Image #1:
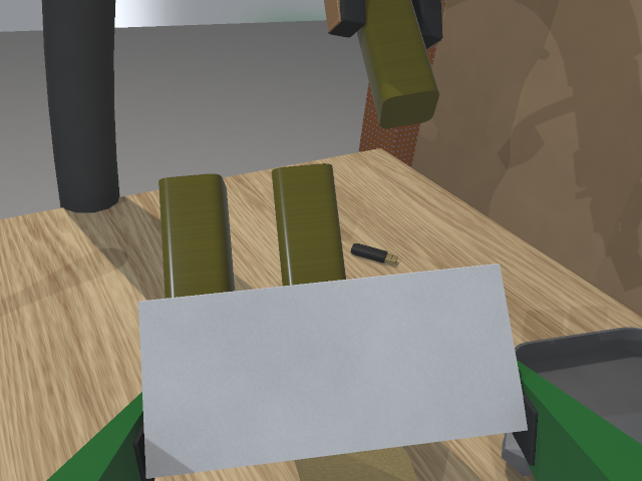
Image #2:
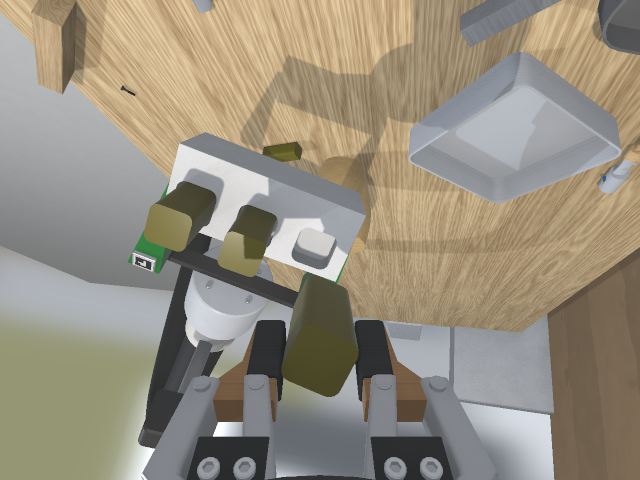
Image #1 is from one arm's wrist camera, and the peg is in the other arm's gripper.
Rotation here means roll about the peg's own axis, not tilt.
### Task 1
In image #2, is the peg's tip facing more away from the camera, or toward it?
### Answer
Away
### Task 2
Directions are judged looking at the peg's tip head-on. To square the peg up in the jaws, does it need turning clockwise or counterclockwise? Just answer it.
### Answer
Clockwise
